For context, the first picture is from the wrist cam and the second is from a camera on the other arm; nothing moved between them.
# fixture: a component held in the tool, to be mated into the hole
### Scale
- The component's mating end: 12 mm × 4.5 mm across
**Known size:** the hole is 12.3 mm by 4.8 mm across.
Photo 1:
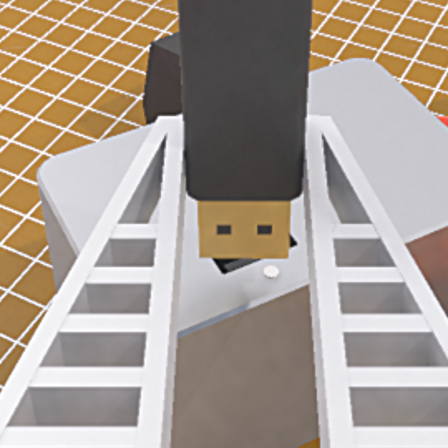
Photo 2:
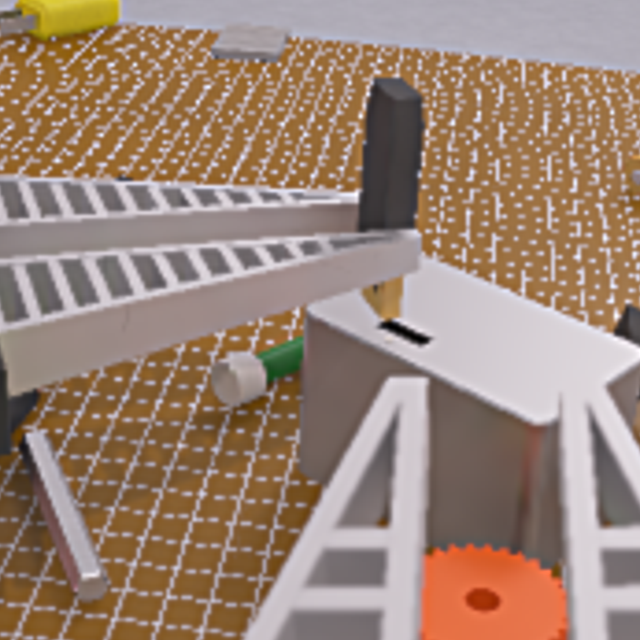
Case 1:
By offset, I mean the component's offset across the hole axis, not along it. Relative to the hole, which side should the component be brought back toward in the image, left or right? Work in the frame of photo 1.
Right
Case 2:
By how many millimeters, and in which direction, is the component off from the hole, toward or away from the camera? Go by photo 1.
5.5 mm toward the camera
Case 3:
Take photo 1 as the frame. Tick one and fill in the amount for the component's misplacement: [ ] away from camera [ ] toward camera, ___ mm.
Toward camera, 5.5 mm
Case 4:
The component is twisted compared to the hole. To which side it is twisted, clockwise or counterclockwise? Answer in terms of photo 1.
Clockwise
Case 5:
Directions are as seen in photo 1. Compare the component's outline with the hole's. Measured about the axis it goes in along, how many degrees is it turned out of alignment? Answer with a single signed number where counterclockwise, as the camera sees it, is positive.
-28 degrees
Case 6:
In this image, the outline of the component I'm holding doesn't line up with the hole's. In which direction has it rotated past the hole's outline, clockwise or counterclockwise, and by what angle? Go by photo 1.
Clockwise, 28°.
